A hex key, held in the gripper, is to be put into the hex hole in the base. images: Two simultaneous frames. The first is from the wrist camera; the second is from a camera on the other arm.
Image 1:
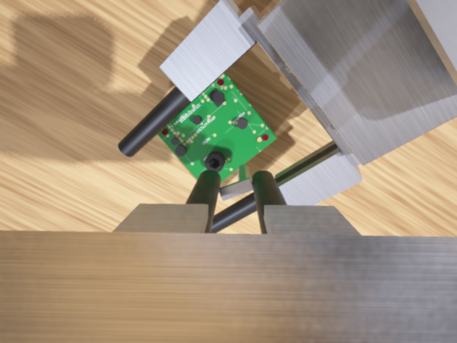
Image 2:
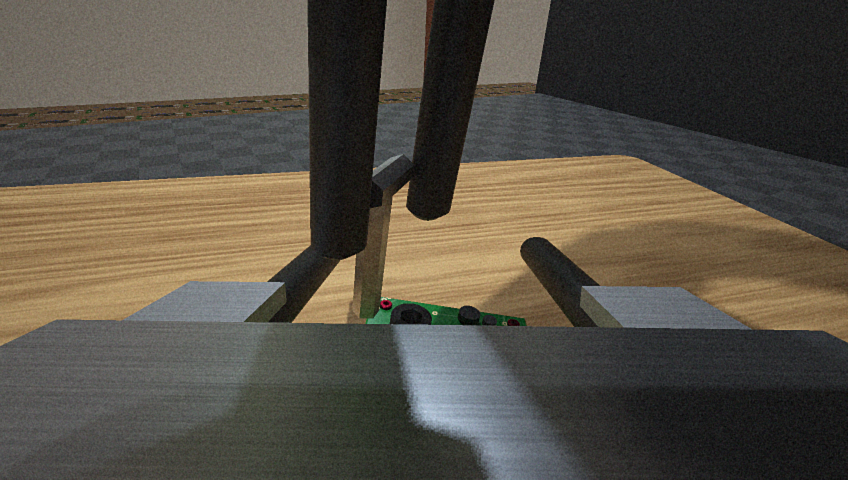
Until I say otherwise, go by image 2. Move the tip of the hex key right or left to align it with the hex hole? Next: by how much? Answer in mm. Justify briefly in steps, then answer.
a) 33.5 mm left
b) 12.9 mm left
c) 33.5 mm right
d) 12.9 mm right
Tip at [365, 311], hex hole at [411, 316]
Gap along the axis ≈ 12.1 mm
Pushed straight in, it lands at [362, 345]
Its miss has a component of 44.5 px left
Scale that way ≈ 3.45 px/mm
Offset = 44.5 / 3.45 = 12.9 mm
Answer: d
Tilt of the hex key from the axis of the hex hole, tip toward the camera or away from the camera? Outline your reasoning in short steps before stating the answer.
If it were straight, the hex key would be seen about 50° from end-on
It's seen about 45° from end-on
Its back end leans 50 - 45 = 5° toward the camera, so its tip points away from the camera
Answer: Away
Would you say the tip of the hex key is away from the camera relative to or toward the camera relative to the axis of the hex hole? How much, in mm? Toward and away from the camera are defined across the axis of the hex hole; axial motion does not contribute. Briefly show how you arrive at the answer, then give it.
Image 2: tip at [365, 311], hex hole at [411, 316]
Image 1: tip at [243, 169], hex hole at [214, 163]
Let g be the gap along the axis, d the offset away from image 2's camera, and s the offset to the right in image 2
s ≈ -12.9 mm
In image 2 it looks -0.7 mm out along the axis: 0.76 g + 0.65 d + 0.04 s = -0.7
In image 1 it looks -5.4 mm out along the axis: 0.28 g + 0.9 d - 0.34 s = -5.4
Solving: g = 12.3 mm, d = -14.7 mm
Answer: Toward, 14.7 mm
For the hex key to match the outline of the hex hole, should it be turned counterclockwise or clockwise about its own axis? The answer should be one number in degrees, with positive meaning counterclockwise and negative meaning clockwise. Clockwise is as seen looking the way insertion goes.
+18
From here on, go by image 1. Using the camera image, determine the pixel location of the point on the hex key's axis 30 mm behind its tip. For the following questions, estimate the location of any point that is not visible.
[244, 182]
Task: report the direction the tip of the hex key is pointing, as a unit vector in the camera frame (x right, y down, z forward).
[0.02, -0.24, 0.97]
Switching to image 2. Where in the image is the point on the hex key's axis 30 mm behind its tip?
[374, 212]
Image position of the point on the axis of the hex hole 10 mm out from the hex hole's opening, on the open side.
[416, 290]
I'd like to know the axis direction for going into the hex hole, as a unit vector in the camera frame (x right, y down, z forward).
[-0.15, 0.86, 0.49]
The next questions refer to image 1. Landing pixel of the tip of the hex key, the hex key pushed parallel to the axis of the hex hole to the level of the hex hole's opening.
[244, 164]
